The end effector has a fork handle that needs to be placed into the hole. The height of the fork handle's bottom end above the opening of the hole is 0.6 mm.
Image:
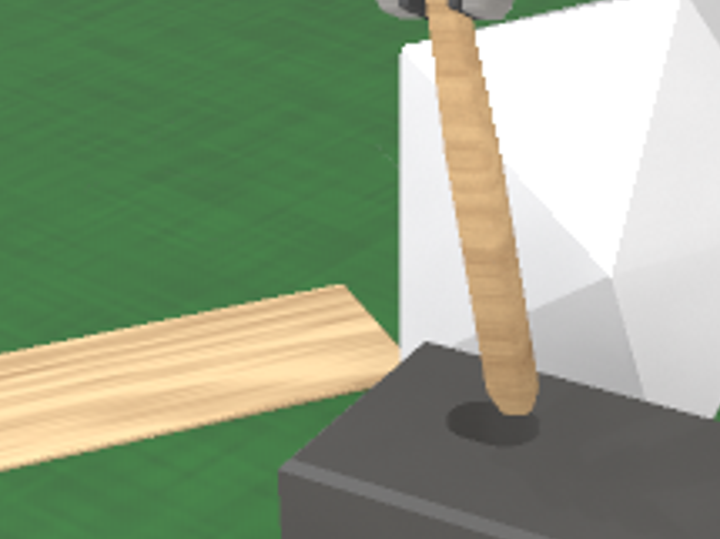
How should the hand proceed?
Swing the fork handle's top 10° to the right and 3° nearer to the camera, pivoting on its lower end. Shift the fork handle 3.7 mm to the left and 3.4 mm nearer to the camera. Then push it straight in.
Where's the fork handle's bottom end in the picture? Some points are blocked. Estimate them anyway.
(516,410)
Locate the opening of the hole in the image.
(493,423)
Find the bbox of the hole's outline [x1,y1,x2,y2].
[445, 401, 541, 446]
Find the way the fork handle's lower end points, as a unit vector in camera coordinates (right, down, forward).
[0.17, 0.81, 0.56]
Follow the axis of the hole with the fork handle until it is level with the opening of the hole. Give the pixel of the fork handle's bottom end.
(516,413)
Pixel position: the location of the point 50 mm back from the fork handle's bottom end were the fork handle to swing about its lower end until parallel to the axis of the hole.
(524,121)
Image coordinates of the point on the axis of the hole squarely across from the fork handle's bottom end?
(493,420)
